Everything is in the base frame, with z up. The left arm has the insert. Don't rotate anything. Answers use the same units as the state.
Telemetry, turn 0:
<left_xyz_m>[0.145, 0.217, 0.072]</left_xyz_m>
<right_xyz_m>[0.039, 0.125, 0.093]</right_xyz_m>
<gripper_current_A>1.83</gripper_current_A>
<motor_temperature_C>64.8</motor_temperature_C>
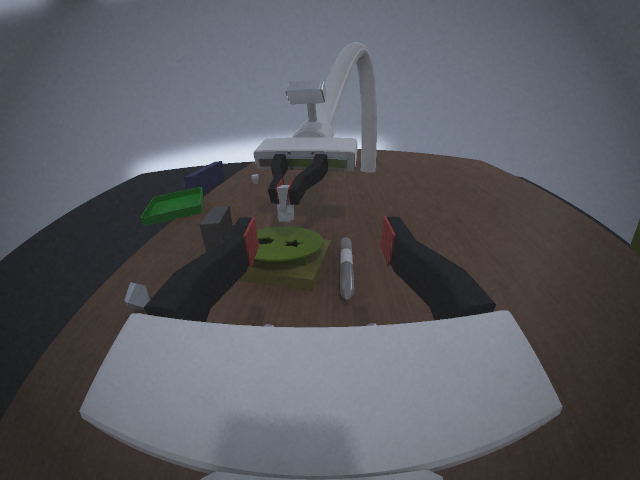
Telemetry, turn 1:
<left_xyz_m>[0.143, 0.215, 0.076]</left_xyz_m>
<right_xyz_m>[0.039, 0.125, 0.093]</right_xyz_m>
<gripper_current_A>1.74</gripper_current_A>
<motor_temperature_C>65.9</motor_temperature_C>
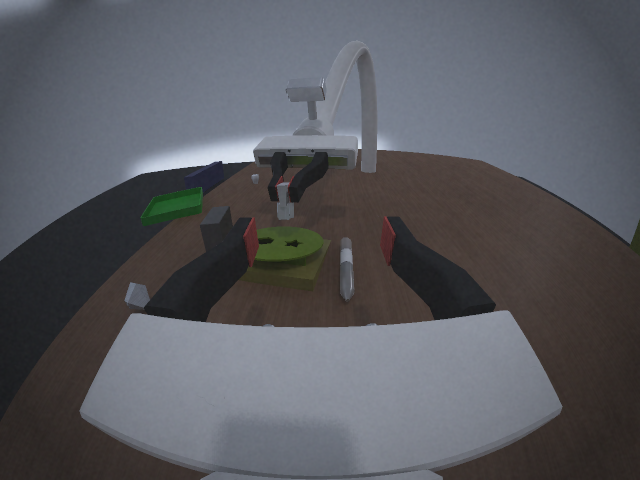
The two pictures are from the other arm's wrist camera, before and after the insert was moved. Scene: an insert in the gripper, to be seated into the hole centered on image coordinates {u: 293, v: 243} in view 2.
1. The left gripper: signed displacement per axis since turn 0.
[-0.002, -0.002, 0.004]
